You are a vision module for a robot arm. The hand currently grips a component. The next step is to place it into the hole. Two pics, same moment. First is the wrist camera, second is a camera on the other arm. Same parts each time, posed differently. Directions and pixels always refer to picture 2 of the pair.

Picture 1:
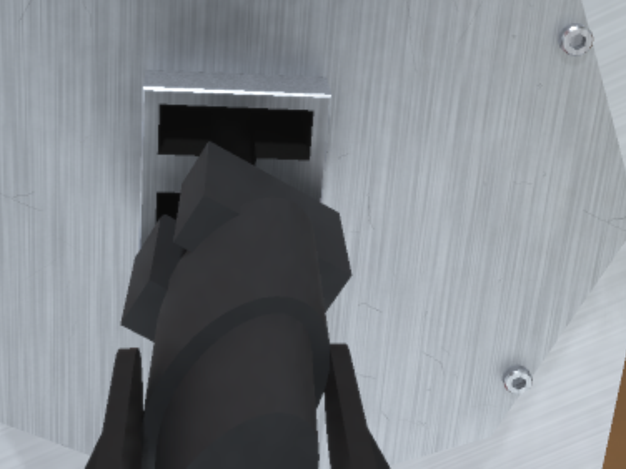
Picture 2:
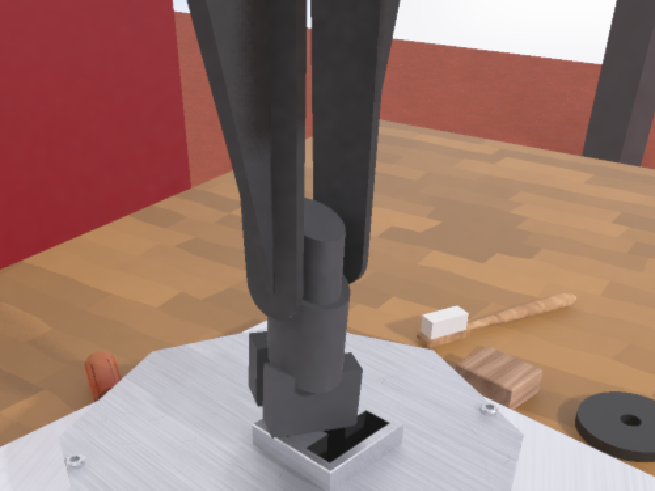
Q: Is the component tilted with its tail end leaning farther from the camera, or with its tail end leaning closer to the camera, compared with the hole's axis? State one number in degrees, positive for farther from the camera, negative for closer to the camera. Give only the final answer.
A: 0

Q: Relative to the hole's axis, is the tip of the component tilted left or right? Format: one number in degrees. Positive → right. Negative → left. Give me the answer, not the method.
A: -3

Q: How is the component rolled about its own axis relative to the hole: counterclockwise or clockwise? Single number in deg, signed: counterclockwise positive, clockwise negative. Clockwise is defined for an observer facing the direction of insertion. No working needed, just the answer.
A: -28

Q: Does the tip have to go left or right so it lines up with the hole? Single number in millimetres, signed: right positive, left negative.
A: 8.8

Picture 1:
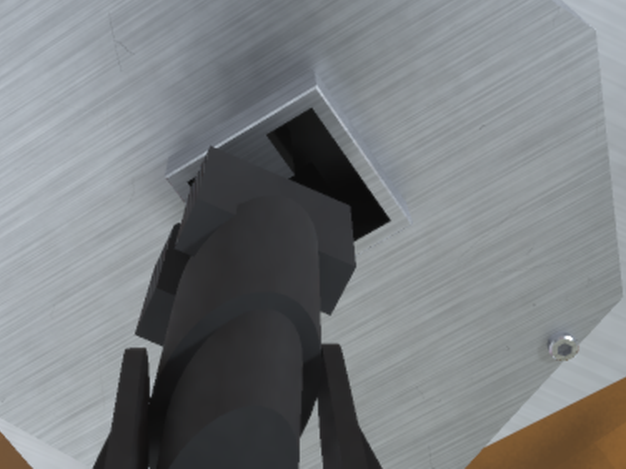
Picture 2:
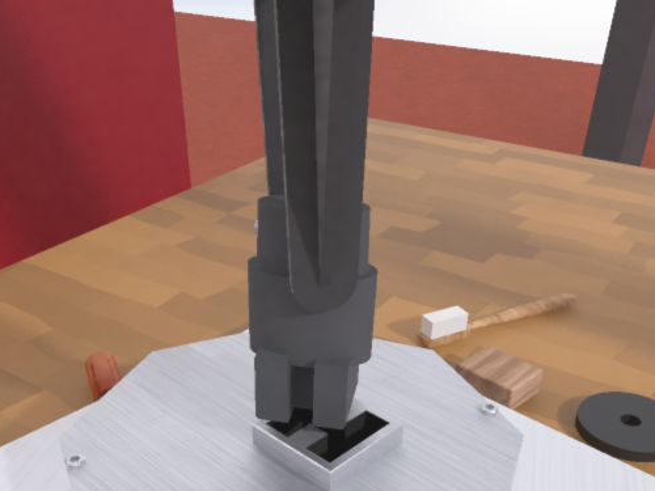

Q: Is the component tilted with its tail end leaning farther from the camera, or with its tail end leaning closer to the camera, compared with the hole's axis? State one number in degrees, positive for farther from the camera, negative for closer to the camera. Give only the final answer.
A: 4

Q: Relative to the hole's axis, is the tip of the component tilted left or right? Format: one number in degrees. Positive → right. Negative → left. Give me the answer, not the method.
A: -1

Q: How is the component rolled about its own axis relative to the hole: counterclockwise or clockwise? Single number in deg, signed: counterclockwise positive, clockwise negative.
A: 33

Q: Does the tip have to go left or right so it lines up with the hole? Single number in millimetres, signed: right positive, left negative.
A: 6.3

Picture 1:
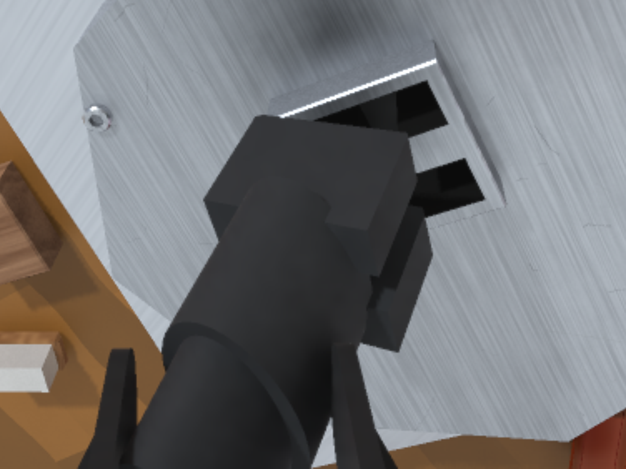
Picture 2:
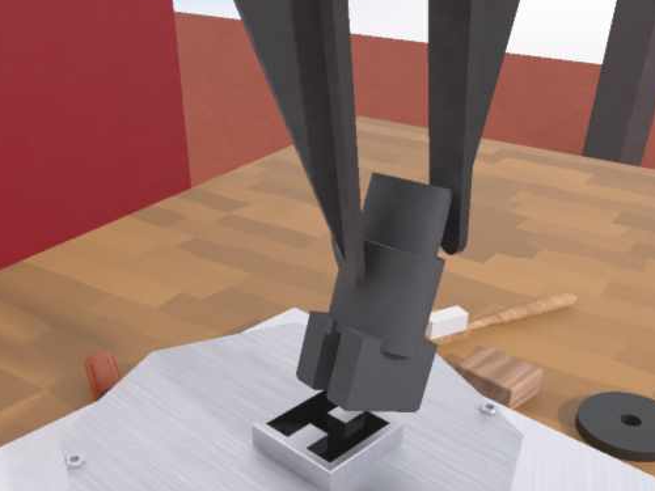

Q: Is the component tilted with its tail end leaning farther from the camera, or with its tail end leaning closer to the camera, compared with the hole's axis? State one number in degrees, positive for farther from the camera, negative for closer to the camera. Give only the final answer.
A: 19

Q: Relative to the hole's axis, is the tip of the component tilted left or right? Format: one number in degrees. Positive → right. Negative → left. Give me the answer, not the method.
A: -12

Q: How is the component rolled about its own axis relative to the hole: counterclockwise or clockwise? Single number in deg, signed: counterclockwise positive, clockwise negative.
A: -15

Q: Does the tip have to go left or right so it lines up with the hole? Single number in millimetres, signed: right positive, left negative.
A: -8.5

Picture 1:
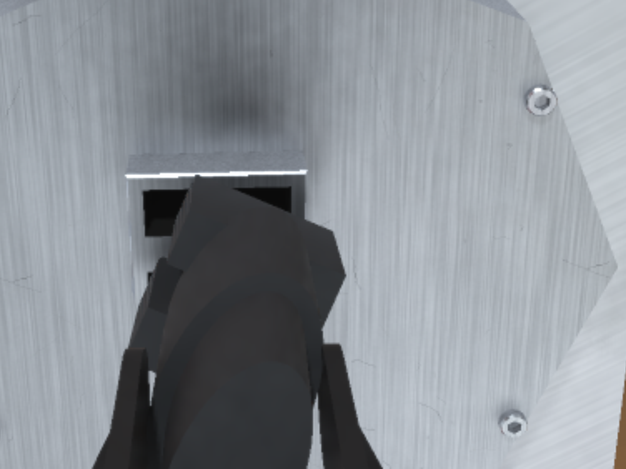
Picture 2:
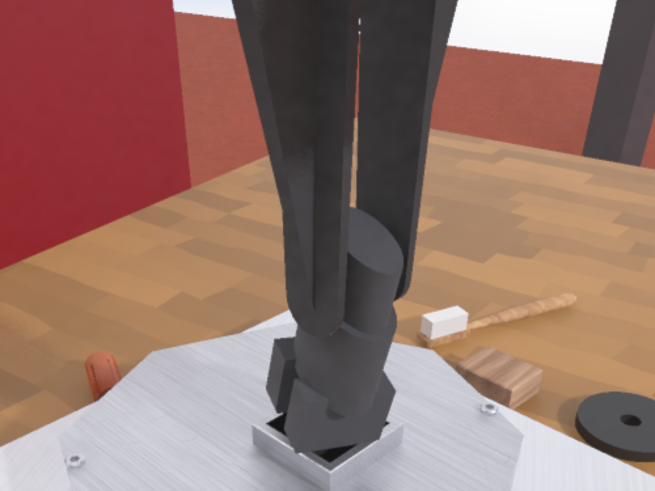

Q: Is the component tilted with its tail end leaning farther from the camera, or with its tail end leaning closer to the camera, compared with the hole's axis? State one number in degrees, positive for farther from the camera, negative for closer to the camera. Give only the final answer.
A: -8

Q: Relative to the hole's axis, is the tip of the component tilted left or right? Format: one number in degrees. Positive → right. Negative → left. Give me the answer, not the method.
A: -10

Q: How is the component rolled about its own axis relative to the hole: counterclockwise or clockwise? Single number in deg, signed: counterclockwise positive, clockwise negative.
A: -24

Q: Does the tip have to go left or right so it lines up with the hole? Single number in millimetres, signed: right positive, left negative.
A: 2.3
